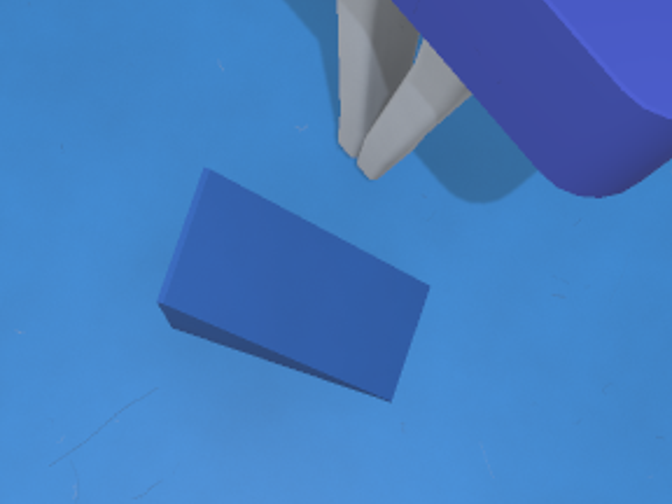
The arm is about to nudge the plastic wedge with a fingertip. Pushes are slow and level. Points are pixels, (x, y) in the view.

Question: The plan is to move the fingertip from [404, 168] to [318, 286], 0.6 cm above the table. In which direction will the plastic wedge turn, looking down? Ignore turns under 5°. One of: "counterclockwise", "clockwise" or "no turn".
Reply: clockwise
